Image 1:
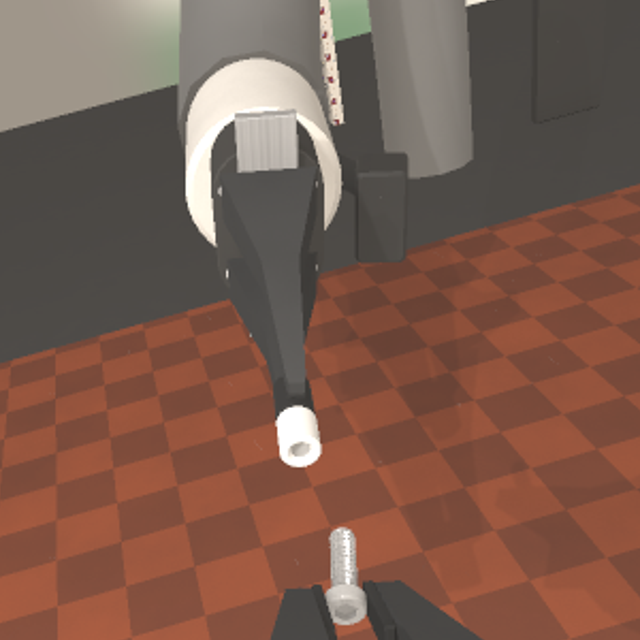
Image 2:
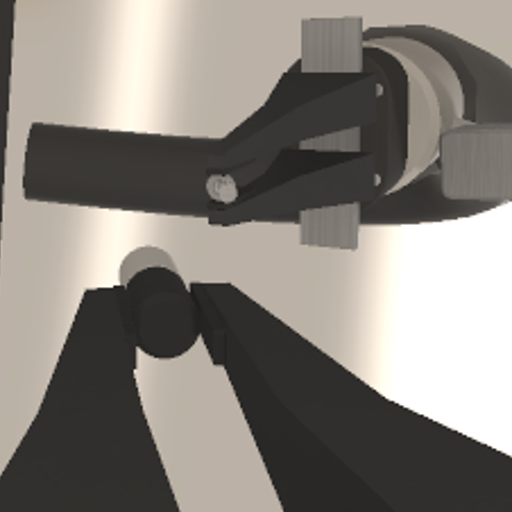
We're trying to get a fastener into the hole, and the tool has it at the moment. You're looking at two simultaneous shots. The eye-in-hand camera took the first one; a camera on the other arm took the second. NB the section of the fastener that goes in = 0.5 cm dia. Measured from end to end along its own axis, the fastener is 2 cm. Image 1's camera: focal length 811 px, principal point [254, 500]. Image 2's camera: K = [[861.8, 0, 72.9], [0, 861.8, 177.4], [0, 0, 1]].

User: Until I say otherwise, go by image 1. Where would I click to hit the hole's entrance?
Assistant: [300, 452]
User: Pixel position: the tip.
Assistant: [342, 536]
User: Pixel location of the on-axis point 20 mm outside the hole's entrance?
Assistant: [308, 503]
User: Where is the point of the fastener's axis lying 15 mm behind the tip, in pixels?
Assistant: [344, 590]
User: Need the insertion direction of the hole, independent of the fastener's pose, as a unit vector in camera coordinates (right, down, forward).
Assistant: [-0.05, -0.70, 0.72]
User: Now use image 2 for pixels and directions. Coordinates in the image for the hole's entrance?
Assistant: [147, 273]
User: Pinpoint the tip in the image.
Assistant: [227, 193]
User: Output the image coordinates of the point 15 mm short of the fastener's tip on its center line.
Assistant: [222, 187]
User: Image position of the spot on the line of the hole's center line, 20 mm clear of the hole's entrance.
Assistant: [138, 247]
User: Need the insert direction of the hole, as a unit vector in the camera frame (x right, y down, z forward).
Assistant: [0.02, 0.18, -0.98]
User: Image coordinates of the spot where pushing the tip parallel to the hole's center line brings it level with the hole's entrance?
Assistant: [283, 251]
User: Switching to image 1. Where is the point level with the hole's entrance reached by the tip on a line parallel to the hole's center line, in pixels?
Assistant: [312, 370]
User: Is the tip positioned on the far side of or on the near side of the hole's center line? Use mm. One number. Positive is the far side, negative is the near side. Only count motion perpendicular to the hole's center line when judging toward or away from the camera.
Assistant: -26
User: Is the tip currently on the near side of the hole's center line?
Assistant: Yes
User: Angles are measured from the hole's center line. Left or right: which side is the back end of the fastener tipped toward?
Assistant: Left
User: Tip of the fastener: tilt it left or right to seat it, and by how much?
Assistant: Left by 5°
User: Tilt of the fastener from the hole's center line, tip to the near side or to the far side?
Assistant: Far side
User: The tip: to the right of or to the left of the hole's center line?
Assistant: Right
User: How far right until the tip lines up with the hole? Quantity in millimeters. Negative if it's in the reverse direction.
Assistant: -6
